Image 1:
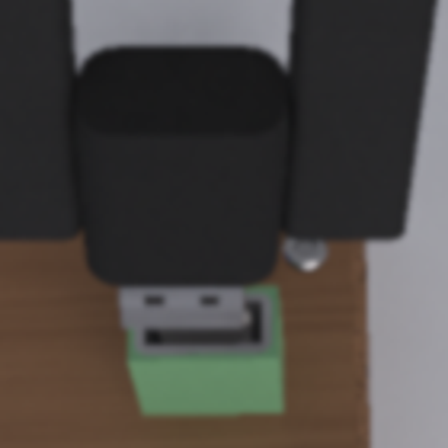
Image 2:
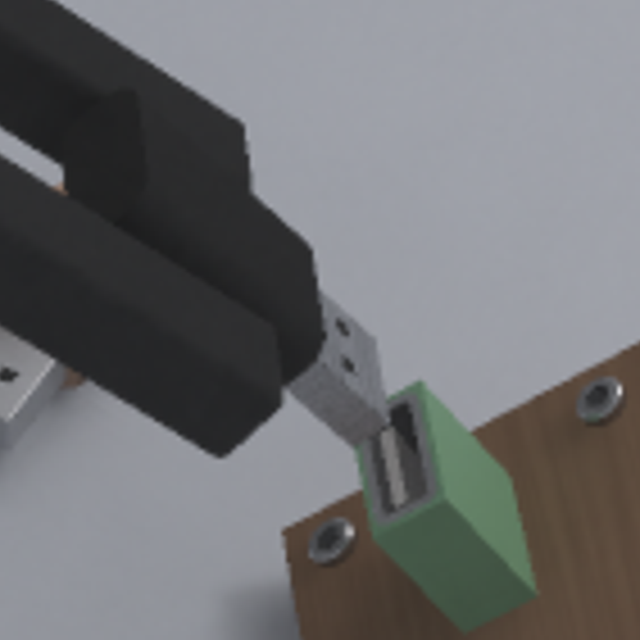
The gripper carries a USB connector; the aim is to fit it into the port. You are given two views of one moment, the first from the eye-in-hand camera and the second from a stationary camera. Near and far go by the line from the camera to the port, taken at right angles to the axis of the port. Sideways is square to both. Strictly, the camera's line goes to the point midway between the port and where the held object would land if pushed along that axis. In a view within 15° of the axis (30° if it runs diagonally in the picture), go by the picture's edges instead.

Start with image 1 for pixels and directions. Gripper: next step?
Swing the USB connector's tail end 6° left and 6° to the near side, pivoting on its leading end. Move the USB connector 2 mm right and 2 mm to the far side. Then guide it straight in.
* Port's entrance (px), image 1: [203, 323]
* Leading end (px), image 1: [181, 309]
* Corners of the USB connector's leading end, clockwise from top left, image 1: [120, 289], [242, 289], [243, 329], [120, 329]
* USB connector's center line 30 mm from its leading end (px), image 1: [181, 138]
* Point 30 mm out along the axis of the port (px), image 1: [180, 198]
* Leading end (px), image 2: [365, 394]
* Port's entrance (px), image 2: [396, 458]
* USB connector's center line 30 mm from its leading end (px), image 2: [154, 207]
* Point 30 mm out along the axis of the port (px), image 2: [224, 274]
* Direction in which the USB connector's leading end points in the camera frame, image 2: [0.64, 0.59, 0.49]
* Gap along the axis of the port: 10 mm
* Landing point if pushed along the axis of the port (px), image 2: [423, 456]
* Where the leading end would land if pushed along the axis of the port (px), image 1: [189, 347]
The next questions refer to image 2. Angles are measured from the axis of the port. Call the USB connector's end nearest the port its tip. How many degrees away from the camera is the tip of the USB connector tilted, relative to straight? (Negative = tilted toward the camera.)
-7°
